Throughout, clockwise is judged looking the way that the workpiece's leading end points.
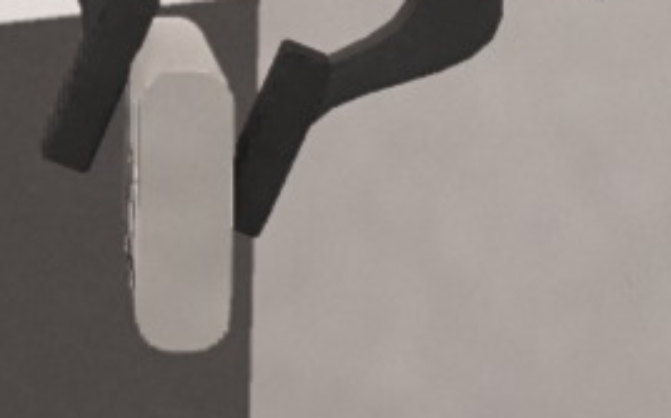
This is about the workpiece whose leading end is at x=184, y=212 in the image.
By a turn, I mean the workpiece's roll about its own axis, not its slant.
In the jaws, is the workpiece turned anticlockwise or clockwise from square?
Clockwise
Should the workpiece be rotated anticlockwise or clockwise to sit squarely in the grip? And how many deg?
22° anticlockwise
